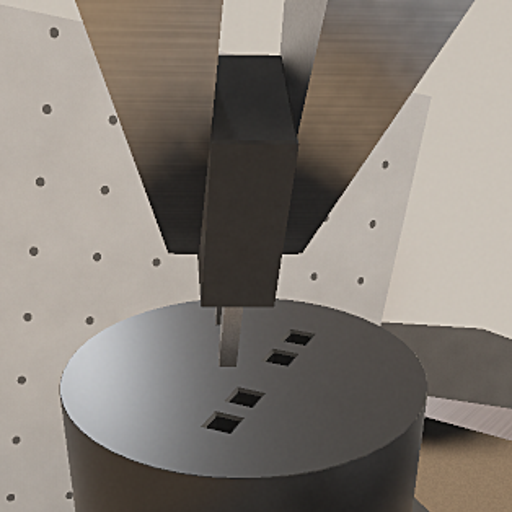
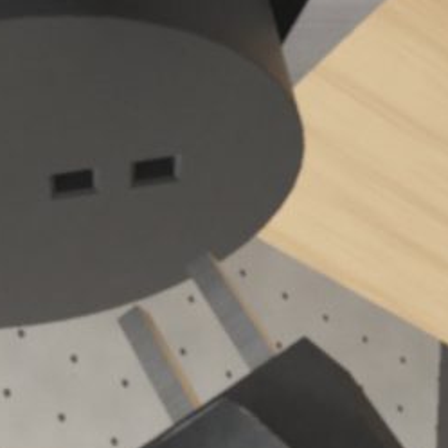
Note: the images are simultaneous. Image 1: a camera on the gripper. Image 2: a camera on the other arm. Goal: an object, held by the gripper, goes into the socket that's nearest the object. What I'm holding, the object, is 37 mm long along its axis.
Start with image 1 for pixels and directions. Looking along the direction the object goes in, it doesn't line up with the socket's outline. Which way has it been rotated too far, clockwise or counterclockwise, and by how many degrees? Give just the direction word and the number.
counterclockwise 29
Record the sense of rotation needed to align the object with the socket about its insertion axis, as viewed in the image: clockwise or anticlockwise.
clockwise
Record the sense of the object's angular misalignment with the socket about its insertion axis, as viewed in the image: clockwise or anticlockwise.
anticlockwise
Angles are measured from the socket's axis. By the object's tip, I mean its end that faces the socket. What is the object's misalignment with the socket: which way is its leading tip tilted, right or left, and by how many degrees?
Left, 5 degrees
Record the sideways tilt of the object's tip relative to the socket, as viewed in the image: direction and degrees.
Left, 5°
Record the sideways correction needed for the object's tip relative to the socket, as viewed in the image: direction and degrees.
Right, 5°
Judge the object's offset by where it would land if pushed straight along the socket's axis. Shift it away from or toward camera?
Away
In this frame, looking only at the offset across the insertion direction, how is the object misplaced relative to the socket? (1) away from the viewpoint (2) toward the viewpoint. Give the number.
2
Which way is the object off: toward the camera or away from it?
Toward the camera, 2.7 mm.
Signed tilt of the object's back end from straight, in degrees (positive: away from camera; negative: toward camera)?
-19°
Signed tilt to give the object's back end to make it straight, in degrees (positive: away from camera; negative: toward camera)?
+19°
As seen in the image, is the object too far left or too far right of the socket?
Too far left
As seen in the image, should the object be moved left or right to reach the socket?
Right
